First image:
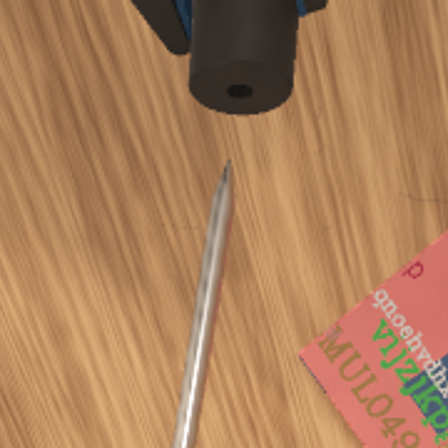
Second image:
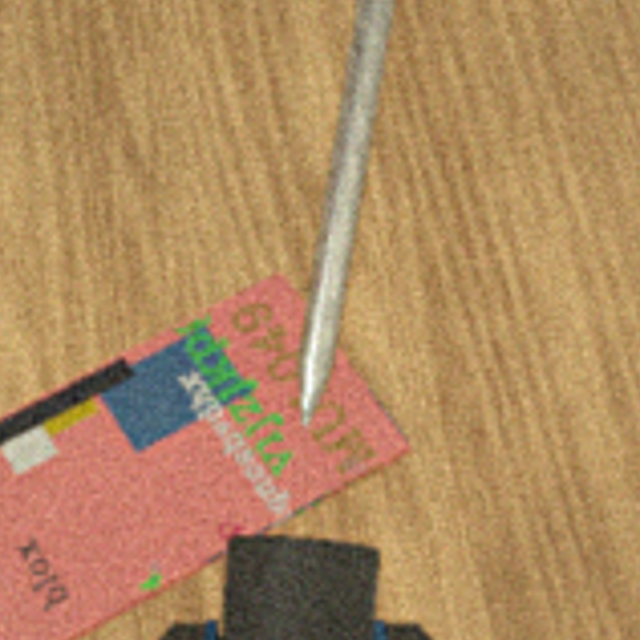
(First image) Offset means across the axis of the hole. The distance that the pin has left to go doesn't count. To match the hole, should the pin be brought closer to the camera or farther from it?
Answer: Farther

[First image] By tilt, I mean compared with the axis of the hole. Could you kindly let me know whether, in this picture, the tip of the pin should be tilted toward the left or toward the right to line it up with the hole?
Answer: The tip should be tilted toward the left.

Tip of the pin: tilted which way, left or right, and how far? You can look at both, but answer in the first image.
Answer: 5° to the right

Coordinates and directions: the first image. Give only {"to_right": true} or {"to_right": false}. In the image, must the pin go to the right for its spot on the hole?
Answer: {"to_right": true}

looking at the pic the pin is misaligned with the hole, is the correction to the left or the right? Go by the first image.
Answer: to the right

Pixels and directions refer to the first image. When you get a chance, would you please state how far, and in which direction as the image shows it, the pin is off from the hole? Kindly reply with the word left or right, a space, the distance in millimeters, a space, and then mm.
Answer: left 0.8 mm
